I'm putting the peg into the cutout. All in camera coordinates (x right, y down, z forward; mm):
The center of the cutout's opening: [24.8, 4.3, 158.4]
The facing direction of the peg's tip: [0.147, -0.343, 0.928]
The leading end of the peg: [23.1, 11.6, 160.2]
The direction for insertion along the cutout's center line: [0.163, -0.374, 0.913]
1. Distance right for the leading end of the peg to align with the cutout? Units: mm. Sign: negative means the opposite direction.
1.5
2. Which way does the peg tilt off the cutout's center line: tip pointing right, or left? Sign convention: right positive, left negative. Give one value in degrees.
-1
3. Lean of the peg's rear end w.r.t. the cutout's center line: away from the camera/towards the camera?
towards
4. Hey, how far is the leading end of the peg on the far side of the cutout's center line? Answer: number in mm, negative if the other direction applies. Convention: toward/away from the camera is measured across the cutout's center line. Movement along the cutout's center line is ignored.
7.4
